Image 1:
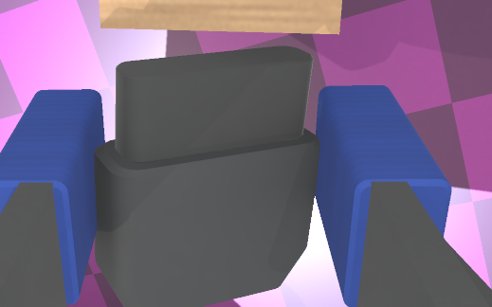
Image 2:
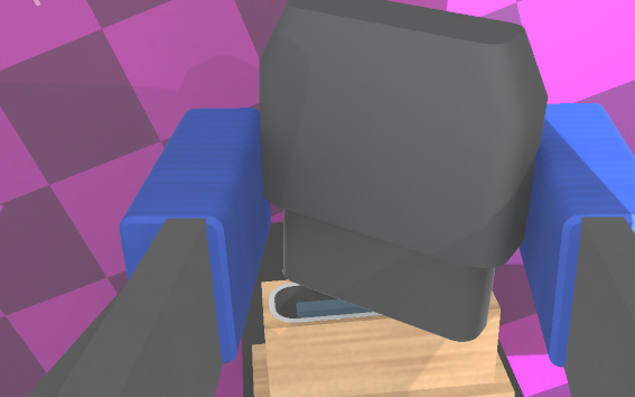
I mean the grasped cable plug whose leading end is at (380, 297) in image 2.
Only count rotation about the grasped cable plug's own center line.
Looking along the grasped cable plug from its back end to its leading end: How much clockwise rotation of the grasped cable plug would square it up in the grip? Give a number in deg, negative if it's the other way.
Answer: -27
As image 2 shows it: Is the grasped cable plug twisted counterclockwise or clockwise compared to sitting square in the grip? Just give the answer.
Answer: clockwise
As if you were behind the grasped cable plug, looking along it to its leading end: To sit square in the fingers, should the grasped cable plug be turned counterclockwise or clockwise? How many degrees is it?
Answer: counterclockwise, 27 degrees
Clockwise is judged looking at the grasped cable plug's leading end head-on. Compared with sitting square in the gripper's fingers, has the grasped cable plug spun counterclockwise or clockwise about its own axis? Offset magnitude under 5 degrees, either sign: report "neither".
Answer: counterclockwise
